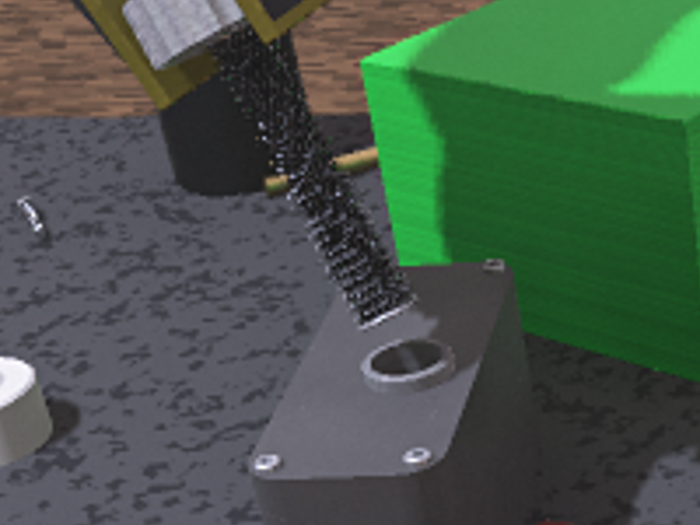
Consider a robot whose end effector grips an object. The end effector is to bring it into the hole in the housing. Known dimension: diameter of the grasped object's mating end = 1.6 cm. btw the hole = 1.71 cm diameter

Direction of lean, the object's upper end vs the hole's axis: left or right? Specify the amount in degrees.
Left, 17.4°
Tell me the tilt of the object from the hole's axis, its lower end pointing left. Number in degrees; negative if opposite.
-17.4
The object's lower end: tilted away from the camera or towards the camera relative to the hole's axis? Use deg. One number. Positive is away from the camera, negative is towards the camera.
-19.1
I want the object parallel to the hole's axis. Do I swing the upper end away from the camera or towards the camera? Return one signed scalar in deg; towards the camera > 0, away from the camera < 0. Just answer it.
19.1
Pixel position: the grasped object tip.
[389, 316]
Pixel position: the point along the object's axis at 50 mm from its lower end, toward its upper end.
[279, 111]
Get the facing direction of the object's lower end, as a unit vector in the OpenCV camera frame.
[0.45, 0.85, 0.29]
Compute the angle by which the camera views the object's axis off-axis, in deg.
85.2°
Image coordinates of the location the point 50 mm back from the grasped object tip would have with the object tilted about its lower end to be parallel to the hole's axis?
[346, 101]
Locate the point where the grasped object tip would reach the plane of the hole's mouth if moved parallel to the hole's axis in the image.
[398, 362]
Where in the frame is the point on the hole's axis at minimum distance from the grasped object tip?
[397, 311]
